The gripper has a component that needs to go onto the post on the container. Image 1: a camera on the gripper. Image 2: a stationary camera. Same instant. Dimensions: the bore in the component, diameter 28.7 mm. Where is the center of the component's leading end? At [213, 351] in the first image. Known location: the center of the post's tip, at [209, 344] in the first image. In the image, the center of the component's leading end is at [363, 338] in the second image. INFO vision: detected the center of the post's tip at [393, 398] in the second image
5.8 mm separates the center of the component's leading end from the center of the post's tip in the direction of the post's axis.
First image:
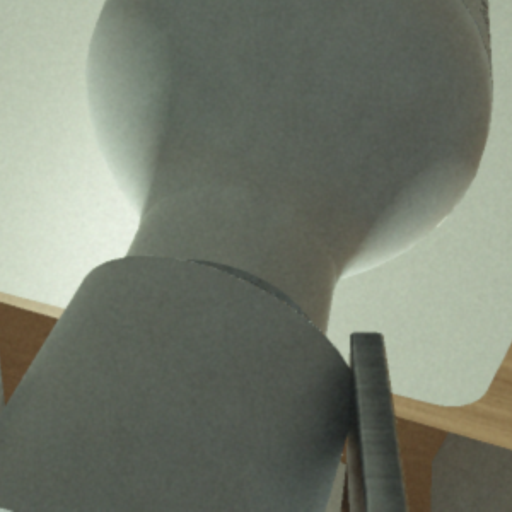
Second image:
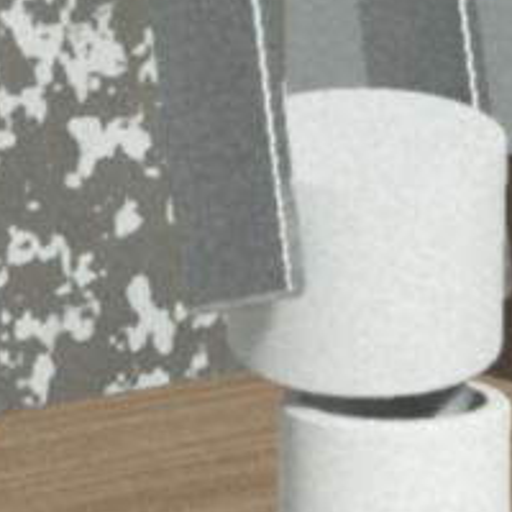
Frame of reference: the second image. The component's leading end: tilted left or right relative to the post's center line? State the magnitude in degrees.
Left, 1°

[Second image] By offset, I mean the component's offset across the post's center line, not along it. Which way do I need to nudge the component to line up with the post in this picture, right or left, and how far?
Right, 4 mm

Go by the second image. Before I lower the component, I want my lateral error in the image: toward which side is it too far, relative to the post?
The left.

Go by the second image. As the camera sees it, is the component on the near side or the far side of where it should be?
the far side

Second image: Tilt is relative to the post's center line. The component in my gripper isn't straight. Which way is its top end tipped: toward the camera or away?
Toward the camera.

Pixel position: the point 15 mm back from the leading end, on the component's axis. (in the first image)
[155, 483]

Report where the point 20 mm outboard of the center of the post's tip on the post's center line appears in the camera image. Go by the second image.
[393, 230]

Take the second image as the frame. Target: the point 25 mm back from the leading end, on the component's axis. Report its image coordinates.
[365, 143]

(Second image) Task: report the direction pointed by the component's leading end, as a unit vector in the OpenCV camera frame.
[0.01, 0.96, 0.28]

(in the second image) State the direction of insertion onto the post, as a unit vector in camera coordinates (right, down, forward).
[0.01, 1.00, 0.08]

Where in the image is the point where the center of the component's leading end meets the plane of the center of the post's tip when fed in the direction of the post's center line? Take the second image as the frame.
[363, 386]

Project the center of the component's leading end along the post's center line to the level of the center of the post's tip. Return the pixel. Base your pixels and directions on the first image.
[226, 311]
